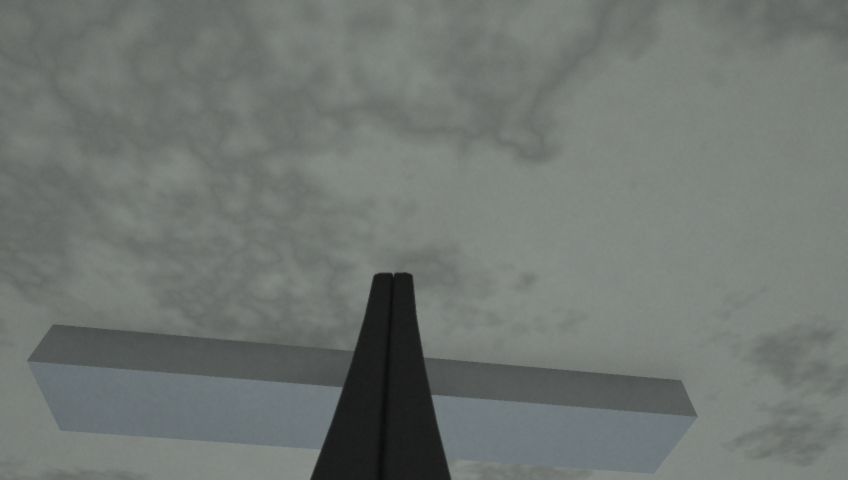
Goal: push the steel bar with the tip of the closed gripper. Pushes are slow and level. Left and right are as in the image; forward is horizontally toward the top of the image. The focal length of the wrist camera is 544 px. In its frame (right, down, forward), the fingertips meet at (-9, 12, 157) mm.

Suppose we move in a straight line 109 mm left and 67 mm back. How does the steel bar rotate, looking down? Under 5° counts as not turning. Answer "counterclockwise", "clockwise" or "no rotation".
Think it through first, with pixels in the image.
The push goes from (394, 283) to (101, 419).
In the image, it goes mostly left.
The center of mass is at (377, 404).
The push's line passes above the center of mass.
Pushing left, above the center of mass, turns it counterclockwise.
Answer: counterclockwise

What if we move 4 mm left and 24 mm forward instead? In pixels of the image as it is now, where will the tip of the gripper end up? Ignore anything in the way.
(374, 215)

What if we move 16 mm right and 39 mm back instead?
(445, 369)
